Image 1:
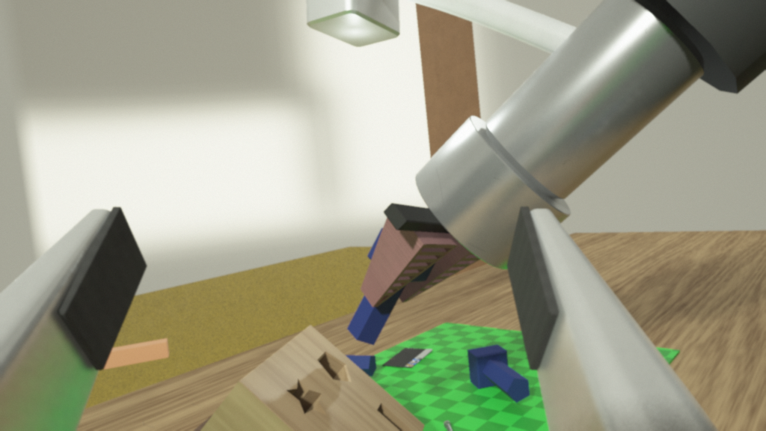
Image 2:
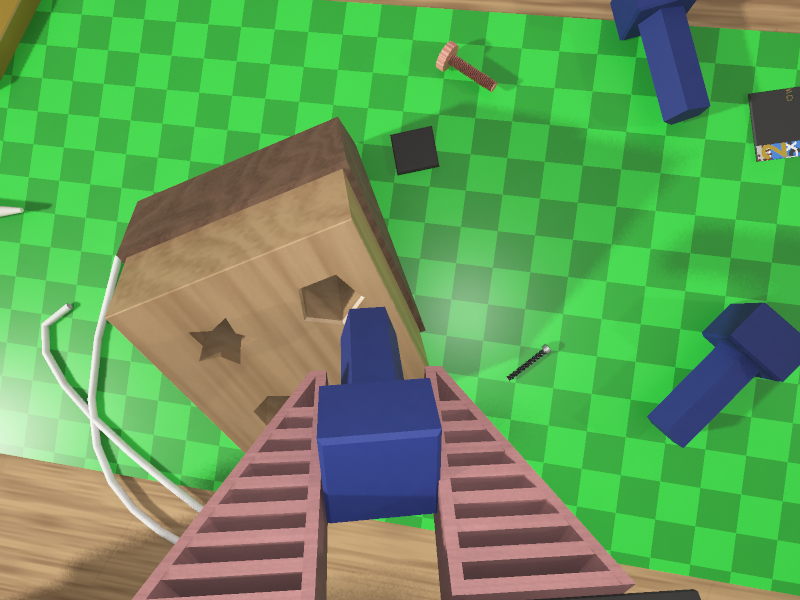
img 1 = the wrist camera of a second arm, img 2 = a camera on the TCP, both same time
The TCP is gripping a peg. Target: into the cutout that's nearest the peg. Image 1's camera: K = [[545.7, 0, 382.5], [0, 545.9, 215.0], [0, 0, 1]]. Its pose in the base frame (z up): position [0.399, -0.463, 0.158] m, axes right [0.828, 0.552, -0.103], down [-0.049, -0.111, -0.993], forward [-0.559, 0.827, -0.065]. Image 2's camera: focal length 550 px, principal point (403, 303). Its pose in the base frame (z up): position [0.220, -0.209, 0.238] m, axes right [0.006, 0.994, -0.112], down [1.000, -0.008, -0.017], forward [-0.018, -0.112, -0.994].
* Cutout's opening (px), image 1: (334, 367)
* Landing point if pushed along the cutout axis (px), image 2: (361, 290)
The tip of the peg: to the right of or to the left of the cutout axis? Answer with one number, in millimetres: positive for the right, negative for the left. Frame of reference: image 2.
10.6
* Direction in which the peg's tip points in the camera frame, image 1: [-0.45, 0.88, 0.18]
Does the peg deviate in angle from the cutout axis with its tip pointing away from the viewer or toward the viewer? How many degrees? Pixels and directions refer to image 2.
11° away
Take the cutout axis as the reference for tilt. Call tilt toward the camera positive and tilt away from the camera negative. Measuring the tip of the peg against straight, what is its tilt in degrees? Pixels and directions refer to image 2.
-11°
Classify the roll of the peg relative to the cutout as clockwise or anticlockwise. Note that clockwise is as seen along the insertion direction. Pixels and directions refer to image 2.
Clockwise
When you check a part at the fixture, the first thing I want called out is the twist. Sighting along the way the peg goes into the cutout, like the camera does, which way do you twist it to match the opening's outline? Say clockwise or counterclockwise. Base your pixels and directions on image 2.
counterclockwise
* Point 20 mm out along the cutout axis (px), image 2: (334, 344)
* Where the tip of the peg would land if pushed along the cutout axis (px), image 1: (341, 360)
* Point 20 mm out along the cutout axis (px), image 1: (357, 339)
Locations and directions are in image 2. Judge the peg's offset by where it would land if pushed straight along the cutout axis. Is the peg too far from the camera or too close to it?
Too close to the camera, by 3.1 mm.
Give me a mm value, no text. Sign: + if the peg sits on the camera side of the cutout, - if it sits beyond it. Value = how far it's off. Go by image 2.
3.1
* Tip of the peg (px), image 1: (361, 335)
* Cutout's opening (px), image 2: (329, 301)
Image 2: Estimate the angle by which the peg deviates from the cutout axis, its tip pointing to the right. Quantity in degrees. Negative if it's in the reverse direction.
3
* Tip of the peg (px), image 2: (368, 328)
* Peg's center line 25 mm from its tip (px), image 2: (372, 380)
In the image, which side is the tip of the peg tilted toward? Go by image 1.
Right
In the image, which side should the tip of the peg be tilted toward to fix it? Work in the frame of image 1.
Left
